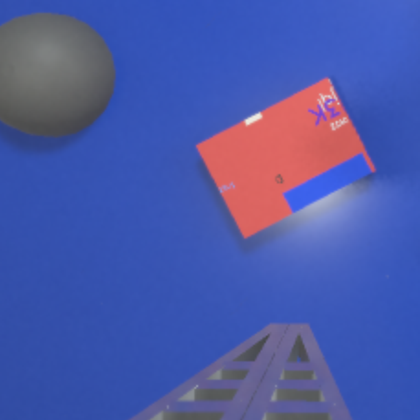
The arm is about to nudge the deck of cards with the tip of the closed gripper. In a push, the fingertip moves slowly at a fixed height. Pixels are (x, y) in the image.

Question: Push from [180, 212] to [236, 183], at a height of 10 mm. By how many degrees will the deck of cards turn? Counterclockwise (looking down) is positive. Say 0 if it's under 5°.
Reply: 0

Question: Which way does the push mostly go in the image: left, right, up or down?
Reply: right
